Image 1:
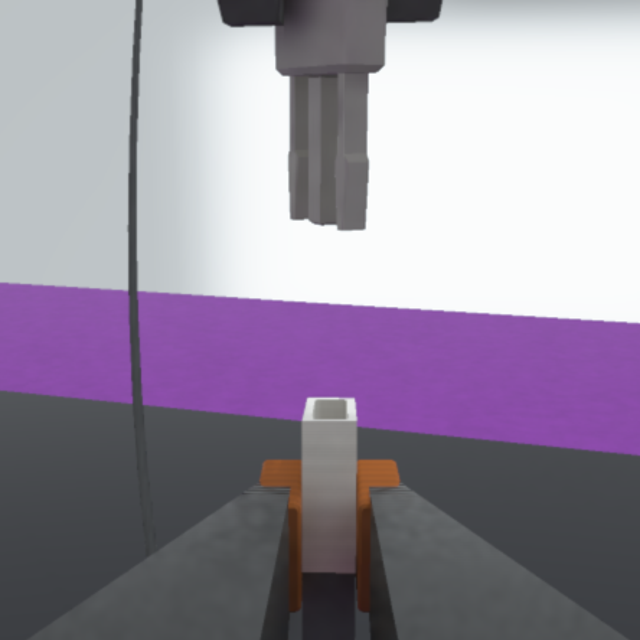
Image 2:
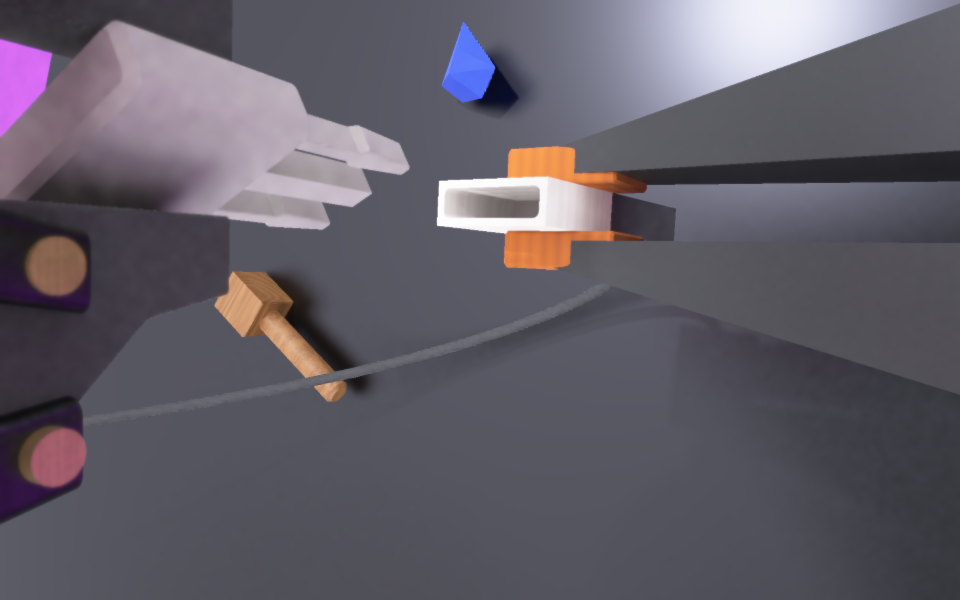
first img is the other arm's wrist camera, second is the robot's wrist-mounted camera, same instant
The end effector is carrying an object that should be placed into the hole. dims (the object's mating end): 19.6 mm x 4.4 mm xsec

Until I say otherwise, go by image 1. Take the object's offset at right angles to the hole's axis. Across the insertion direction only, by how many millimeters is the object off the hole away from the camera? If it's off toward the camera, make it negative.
+1.8 mm
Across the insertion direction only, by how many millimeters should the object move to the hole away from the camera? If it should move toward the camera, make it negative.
-1.8 mm
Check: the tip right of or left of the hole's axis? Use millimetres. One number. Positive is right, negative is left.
-0.8
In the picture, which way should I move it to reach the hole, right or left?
right
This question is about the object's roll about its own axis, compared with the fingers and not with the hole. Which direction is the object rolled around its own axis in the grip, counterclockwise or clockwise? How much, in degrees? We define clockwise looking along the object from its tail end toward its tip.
counterclockwise, 30°
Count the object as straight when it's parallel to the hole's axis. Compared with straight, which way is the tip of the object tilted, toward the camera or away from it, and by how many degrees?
Away from the camera, 9°
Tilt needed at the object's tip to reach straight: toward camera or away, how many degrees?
Toward, 9°
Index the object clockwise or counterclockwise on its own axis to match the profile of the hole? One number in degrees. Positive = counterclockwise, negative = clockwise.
-30
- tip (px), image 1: [326, 224]
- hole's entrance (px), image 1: [330, 408]
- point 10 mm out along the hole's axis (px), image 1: [330, 347]
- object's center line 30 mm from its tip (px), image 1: [327, 21]
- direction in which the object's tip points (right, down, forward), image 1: [-0.01, 0.95, 0.30]
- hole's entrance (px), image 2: [489, 202]
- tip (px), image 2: [358, 187]
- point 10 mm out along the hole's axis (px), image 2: [453, 196]
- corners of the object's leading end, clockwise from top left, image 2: [311, 204], [398, 141], [410, 168], [321, 230]
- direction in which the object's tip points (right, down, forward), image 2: [0.47, -0.01, 0.88]
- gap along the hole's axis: 29.4 mm
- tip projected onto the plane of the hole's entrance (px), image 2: [481, 207]
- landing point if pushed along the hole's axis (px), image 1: [325, 406]
